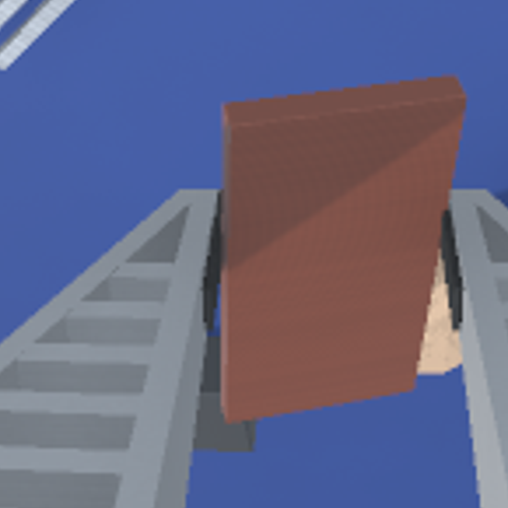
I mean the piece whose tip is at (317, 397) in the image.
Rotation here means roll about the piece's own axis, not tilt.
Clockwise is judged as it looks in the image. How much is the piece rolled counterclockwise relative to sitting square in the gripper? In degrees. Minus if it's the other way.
15
